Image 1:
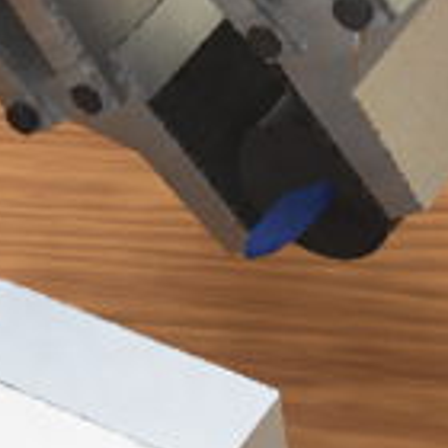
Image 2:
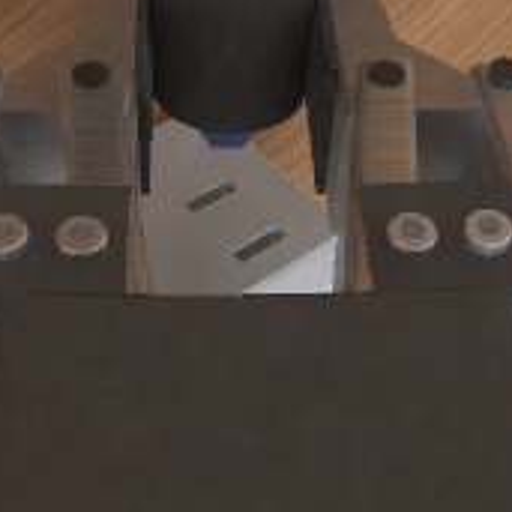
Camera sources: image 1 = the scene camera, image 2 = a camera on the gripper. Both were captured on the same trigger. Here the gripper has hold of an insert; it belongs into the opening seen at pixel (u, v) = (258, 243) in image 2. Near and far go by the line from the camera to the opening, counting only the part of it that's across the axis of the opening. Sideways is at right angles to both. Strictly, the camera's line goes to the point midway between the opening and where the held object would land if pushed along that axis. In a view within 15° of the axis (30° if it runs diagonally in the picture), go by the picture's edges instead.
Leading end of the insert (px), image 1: x=258, y=253
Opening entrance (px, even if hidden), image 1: x=177, y=385
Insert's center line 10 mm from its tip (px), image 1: x=302, y=203
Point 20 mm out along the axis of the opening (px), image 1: x=268, y=269
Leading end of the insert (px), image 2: x=226, y=145
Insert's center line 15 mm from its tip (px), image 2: x=229, y=71
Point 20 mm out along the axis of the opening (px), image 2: x=263, y=165
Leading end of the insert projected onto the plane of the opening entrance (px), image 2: x=223, y=242
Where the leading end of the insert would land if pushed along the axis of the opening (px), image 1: x=147, y=391

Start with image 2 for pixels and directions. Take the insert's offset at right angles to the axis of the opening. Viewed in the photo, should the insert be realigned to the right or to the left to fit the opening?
Right

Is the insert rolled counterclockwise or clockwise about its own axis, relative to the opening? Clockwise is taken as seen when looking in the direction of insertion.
Clockwise

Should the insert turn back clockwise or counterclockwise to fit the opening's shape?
counterclockwise

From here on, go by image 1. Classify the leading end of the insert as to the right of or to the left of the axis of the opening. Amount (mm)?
2.2 mm left
